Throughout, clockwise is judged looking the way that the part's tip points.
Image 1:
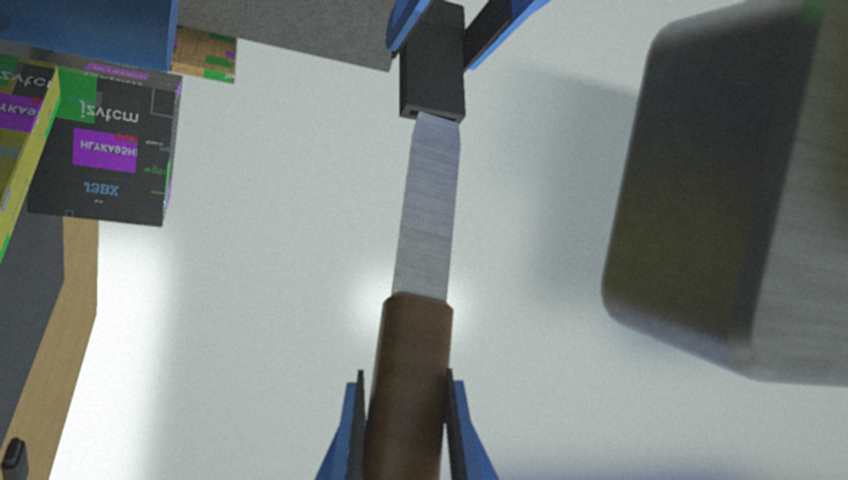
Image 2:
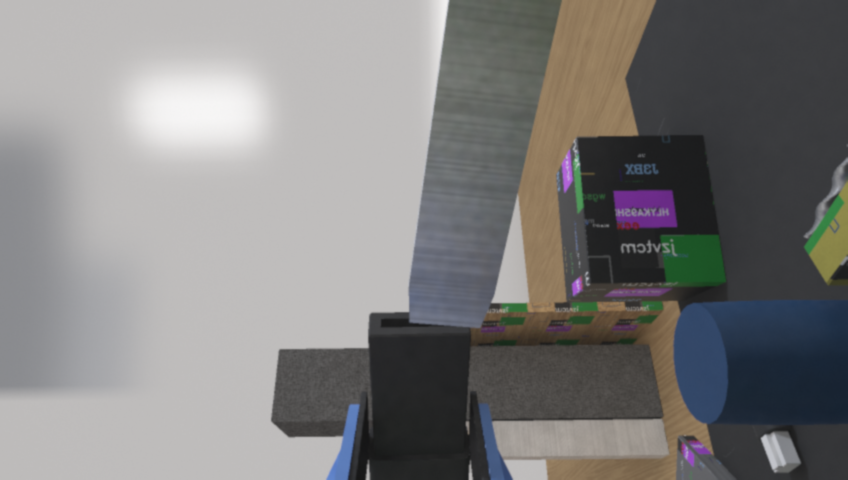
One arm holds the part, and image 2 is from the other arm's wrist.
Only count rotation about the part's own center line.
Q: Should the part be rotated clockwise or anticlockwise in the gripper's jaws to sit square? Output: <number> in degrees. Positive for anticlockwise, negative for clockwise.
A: 19
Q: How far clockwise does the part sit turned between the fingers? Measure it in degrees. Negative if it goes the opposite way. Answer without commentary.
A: 19
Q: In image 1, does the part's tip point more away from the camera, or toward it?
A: Away
